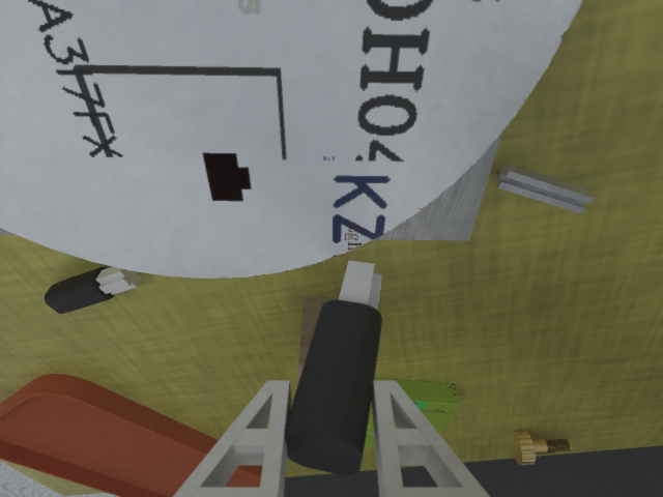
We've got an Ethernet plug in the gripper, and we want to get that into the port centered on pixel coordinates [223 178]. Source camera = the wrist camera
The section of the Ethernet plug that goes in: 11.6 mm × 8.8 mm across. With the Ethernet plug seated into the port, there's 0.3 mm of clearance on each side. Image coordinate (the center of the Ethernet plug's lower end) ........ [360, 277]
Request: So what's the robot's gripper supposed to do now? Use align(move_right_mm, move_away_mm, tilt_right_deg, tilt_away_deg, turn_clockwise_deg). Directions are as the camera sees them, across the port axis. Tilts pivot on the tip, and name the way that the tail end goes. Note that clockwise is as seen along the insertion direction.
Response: align(-35.2, -23.6, 12, -1, 1)
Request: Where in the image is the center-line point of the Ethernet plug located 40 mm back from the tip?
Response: [329, 422]
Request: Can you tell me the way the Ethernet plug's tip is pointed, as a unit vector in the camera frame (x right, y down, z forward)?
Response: [0.20, -0.63, 0.75]
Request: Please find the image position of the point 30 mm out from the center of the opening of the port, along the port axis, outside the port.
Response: [187, 271]
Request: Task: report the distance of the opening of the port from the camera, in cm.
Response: 9.5 cm
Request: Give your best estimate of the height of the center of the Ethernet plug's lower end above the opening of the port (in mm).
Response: 3 mm
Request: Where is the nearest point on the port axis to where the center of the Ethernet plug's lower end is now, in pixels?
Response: [220, 185]
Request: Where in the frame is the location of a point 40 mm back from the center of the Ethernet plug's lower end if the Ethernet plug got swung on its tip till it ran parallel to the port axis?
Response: [372, 428]
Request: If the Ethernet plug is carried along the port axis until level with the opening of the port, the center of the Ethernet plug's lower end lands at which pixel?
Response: [360, 269]
